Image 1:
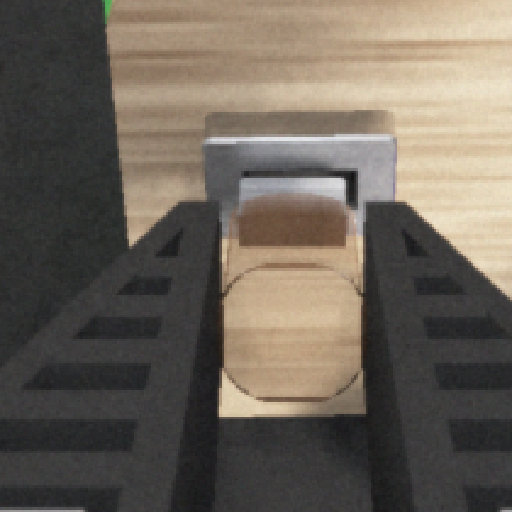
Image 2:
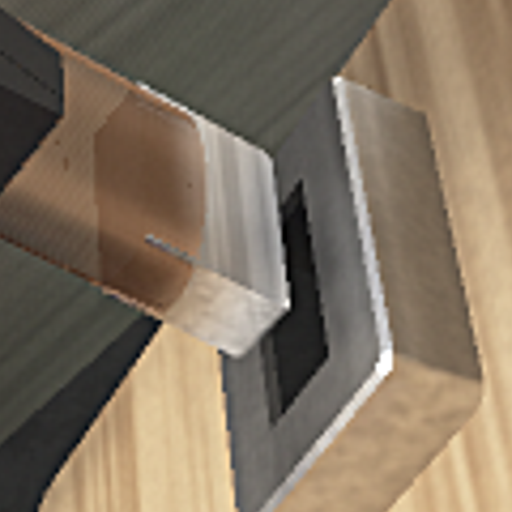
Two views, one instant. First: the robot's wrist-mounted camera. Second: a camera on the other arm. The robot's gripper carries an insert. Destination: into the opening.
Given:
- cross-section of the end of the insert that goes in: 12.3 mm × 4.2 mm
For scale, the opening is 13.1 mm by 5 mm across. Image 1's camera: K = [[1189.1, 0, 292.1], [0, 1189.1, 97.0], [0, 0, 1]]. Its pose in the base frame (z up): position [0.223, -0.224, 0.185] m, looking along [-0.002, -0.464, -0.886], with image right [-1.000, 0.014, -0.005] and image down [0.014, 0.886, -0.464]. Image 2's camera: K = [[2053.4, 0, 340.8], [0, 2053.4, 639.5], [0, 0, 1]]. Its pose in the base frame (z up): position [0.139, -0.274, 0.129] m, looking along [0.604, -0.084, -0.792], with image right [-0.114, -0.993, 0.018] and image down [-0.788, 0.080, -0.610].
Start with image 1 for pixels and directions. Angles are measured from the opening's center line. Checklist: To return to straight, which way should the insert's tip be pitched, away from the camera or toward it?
The tip should be pitched 7° toward the camera.
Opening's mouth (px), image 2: [286, 301]
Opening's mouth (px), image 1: [300, 190]
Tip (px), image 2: [258, 256]
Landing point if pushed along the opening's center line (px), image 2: [297, 271]

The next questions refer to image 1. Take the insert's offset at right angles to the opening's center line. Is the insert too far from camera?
No

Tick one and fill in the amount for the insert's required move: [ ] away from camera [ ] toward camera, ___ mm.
Away from camera, 1.4 mm
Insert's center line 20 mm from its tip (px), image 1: [292, 287]
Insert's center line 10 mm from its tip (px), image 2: [102, 175]
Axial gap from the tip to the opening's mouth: 2.5 mm
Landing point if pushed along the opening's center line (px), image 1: [292, 180]

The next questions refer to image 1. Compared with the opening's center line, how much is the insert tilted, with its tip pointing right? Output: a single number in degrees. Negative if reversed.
0

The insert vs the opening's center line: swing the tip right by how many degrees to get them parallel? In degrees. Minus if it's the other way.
0
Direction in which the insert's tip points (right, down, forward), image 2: [0.78, 0.31, 0.54]
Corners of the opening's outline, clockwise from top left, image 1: [246, 174], [354, 172], [353, 206], [247, 207]
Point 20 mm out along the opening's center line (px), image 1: [303, 299]
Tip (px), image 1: [292, 192]
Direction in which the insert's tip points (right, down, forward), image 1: [0.00, -0.42, 0.91]

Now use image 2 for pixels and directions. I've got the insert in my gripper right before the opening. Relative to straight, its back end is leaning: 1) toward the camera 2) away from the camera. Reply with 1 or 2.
1
